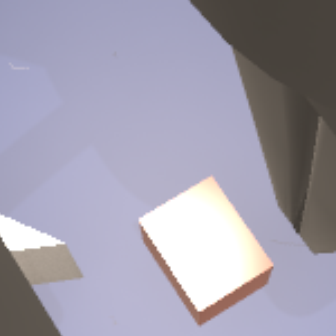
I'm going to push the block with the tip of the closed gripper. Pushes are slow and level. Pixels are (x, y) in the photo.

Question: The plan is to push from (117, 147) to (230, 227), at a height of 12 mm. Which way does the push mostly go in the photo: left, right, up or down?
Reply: right

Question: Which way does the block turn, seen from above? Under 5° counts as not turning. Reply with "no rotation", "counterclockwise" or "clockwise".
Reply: clockwise
